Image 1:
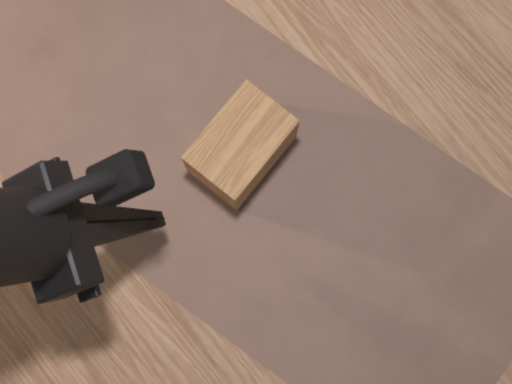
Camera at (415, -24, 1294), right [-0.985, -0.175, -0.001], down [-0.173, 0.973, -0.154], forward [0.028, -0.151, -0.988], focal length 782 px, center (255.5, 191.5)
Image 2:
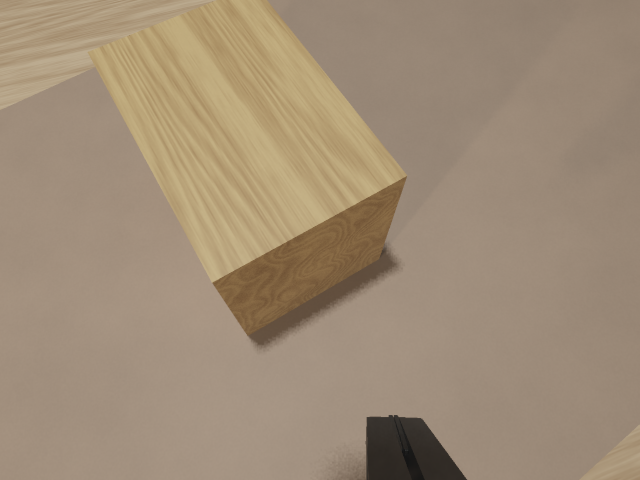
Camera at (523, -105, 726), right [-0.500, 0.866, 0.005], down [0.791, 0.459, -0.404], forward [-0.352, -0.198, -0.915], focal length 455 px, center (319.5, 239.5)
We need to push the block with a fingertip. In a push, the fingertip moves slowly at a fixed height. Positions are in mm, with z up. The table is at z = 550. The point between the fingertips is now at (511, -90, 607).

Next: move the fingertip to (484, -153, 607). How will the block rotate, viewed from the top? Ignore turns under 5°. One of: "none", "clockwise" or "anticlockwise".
clockwise
